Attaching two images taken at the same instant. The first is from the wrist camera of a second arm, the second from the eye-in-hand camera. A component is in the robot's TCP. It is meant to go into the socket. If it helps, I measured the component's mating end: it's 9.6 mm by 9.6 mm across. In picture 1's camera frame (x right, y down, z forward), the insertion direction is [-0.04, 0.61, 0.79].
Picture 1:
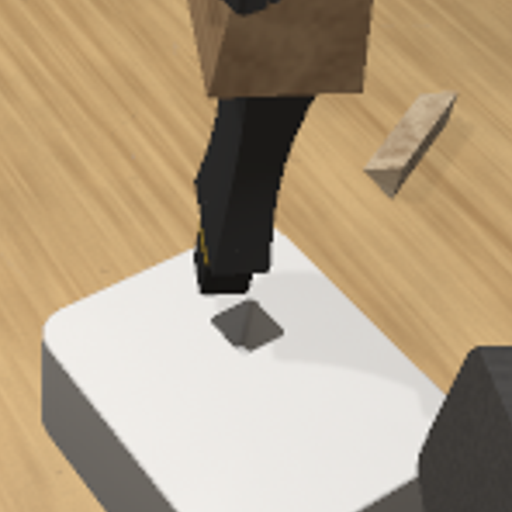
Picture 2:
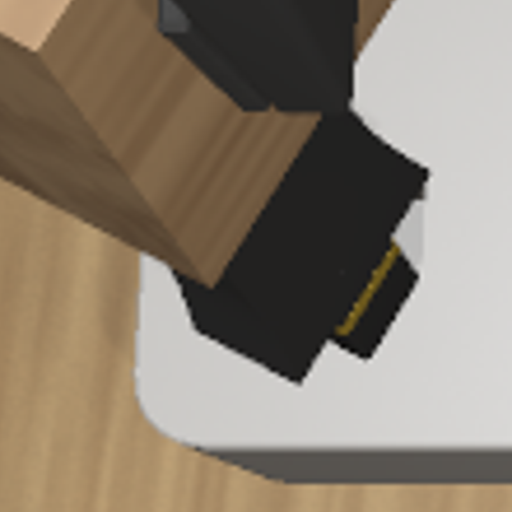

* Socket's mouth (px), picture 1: (247, 326)
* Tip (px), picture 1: (220, 275)
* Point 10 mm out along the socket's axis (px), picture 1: (255, 291)
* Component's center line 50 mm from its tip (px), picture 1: (262, 79)
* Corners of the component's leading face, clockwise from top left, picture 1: (193, 257), (240, 255), (247, 293), (200, 295)
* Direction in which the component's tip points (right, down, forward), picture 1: [-0.04, 0.54, 0.84]
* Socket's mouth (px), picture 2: (367, 217)
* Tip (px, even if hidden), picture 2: (352, 296)
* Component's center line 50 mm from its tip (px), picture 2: (196, 106)
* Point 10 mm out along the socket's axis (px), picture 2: (337, 191)
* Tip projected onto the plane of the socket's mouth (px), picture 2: (370, 309)
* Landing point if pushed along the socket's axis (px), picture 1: (216, 296)
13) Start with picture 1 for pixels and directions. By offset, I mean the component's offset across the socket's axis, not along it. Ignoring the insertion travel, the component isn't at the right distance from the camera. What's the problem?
It's too far from the camera.
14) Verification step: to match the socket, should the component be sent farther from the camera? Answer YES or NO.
NO
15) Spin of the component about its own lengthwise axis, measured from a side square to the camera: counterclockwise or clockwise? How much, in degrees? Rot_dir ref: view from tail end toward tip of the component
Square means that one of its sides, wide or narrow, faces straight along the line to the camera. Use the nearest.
Counterclockwise, 18°
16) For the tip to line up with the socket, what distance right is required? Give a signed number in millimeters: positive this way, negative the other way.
7.0
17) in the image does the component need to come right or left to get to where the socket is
right
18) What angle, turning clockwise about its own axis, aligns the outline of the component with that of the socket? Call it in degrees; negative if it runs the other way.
-28
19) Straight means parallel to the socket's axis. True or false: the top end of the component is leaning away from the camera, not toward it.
False
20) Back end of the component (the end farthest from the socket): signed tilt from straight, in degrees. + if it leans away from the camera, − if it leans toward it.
-5°
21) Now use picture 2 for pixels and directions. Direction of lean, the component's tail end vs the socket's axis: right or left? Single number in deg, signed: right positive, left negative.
3
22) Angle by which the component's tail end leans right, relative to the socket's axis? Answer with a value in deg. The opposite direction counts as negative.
3
